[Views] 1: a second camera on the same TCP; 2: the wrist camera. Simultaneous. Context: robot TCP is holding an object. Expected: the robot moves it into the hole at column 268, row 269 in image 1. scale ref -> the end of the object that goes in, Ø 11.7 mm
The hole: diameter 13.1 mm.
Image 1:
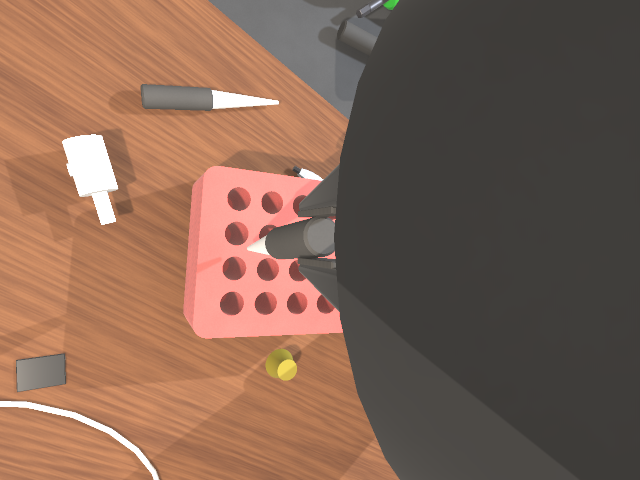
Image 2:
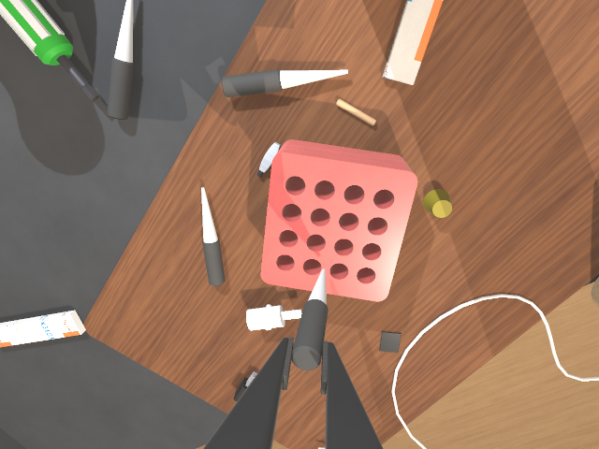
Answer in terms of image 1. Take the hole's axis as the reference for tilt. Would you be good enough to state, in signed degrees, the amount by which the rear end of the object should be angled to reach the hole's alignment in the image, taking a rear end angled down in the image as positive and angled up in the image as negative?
+3.9°

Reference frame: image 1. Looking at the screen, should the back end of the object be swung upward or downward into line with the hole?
downward

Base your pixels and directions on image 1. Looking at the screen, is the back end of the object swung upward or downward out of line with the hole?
upward

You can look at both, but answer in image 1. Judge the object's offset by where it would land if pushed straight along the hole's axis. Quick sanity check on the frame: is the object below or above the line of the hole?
Above

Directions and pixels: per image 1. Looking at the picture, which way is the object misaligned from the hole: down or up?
Up

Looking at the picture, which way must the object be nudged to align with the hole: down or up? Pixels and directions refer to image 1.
Down

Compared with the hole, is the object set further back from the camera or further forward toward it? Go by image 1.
Further forward

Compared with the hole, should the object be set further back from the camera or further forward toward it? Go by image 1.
Further back
